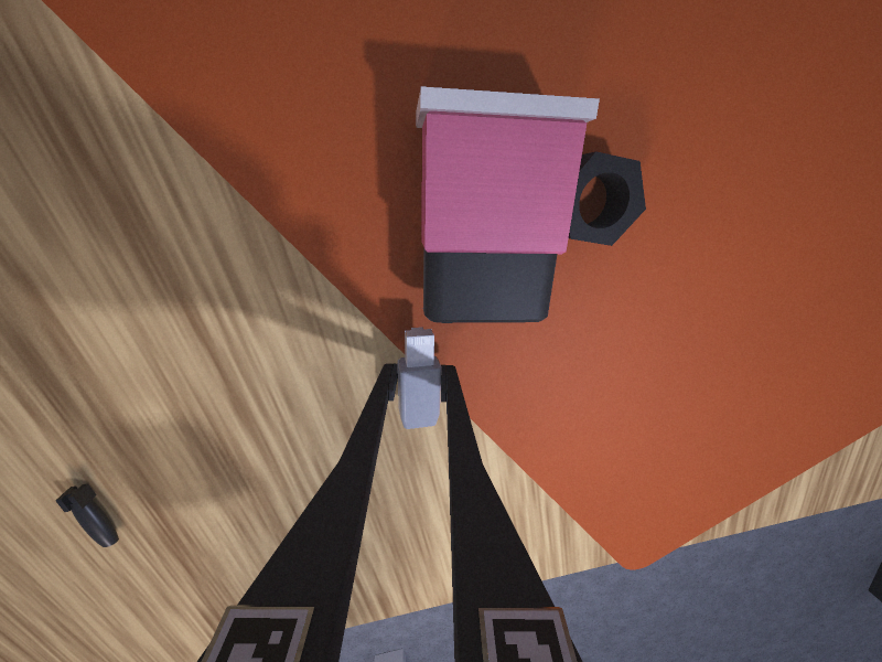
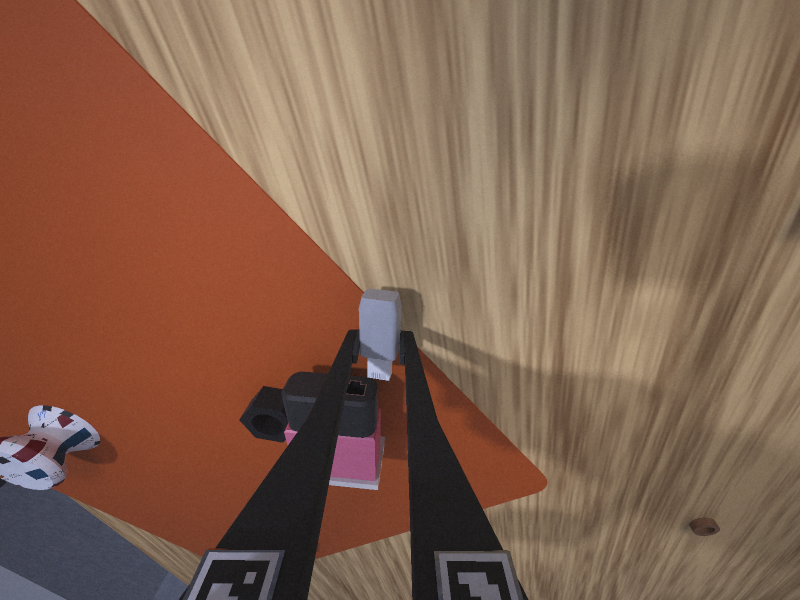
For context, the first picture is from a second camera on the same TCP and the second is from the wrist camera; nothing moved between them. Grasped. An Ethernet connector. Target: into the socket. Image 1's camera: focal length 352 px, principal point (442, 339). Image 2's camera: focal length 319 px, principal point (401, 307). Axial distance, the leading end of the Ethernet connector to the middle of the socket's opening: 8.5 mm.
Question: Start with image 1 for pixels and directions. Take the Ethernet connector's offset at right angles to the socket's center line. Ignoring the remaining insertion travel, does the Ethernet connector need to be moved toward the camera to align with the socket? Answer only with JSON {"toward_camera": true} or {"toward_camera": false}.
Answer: {"toward_camera": true}

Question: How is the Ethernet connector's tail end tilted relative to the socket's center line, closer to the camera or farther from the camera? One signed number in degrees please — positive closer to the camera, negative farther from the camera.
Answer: -5

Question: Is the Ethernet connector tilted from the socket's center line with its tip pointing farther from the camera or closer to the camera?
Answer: closer

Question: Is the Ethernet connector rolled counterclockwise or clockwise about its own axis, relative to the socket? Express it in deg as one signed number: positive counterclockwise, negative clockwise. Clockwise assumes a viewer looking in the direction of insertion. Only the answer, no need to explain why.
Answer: -7
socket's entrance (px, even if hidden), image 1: (453, 316)
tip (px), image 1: (419, 332)
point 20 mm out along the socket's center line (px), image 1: (451, 360)
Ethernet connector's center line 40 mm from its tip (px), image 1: (418, 407)
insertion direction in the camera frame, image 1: [0.03, -0.92, -0.38]
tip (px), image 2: (379, 375)
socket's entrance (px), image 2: (353, 389)
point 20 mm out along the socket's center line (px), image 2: (351, 361)
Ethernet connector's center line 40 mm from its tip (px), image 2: (380, 308)
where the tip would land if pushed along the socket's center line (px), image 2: (379, 386)
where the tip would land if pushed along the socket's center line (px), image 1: (419, 313)

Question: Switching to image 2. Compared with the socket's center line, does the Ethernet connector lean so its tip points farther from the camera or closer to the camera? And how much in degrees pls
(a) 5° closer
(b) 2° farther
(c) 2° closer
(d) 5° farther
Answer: a

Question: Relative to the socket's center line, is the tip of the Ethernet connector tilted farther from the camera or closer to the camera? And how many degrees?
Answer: closer, 5°
